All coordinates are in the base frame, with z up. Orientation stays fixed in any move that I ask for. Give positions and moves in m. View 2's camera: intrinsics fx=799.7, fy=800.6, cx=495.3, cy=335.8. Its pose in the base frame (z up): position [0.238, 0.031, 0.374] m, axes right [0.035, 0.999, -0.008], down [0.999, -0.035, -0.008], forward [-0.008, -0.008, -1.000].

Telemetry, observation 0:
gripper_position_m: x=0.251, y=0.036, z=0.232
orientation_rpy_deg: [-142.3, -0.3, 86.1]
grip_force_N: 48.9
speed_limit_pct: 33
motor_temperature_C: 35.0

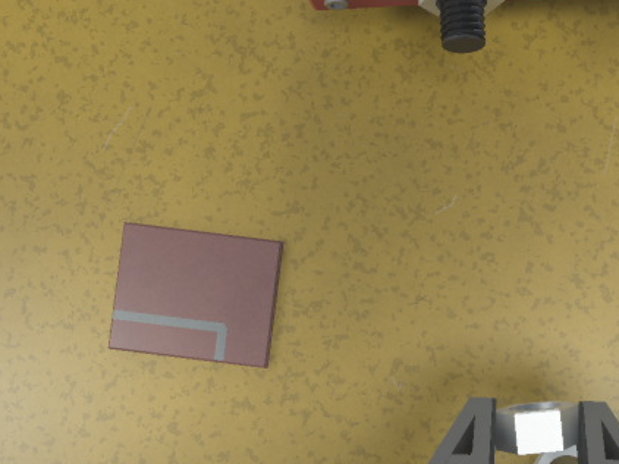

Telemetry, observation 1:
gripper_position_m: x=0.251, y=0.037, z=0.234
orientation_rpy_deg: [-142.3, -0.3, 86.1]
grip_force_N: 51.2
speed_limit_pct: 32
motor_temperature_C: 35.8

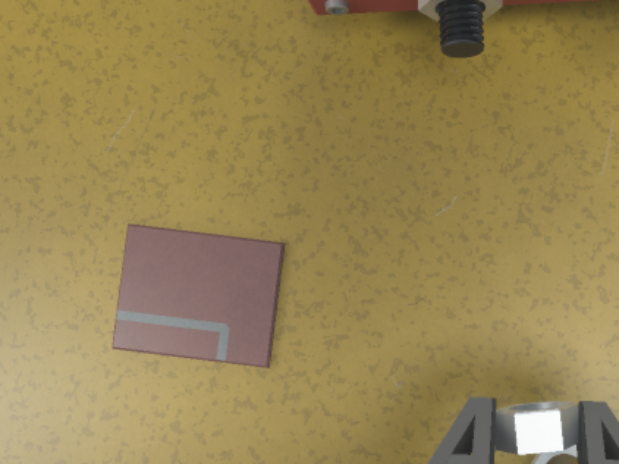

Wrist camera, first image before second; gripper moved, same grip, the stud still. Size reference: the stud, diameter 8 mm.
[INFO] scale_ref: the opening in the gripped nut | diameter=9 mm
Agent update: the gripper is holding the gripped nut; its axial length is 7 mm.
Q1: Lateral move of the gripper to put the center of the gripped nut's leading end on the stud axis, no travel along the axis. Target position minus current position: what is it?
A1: x=0.000, y=-0.009, z=-0.003
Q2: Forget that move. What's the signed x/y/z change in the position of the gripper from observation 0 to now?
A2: x=0.000, y=0.001, z=0.002
